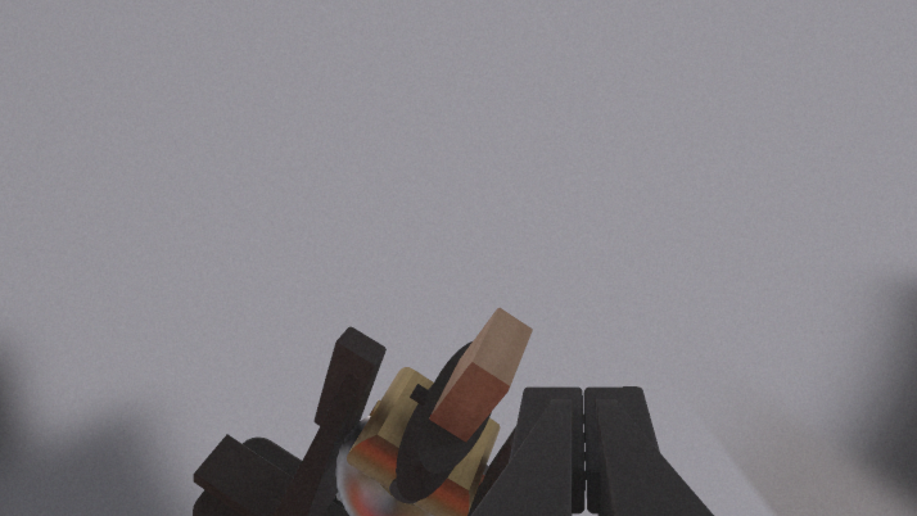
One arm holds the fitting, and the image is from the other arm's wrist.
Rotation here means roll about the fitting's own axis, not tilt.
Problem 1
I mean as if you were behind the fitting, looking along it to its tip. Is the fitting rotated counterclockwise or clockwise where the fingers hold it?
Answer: clockwise

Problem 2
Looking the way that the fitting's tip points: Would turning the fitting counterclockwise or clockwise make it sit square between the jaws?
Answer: counterclockwise
